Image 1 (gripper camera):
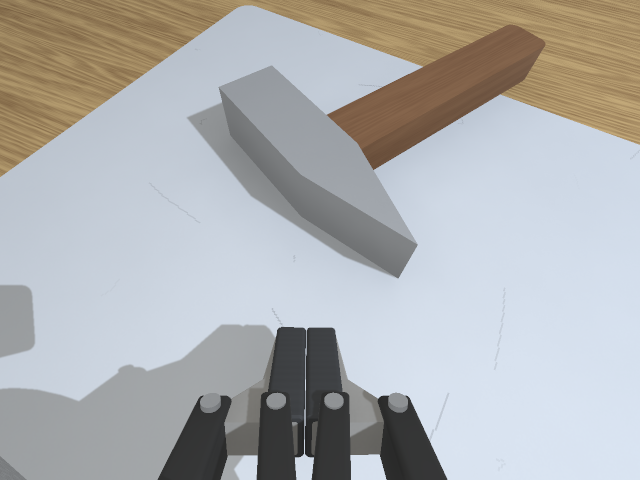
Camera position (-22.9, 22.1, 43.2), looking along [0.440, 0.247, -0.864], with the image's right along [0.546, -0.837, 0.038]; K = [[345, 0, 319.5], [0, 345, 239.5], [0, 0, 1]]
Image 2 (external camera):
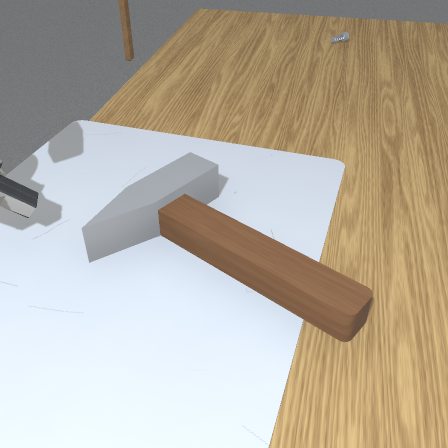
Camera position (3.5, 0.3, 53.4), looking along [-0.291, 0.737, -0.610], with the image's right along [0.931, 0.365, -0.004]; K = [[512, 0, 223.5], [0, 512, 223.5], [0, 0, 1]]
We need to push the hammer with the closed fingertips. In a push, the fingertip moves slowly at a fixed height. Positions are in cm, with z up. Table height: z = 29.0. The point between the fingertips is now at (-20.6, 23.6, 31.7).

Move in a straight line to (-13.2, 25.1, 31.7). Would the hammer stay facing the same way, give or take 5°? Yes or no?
No
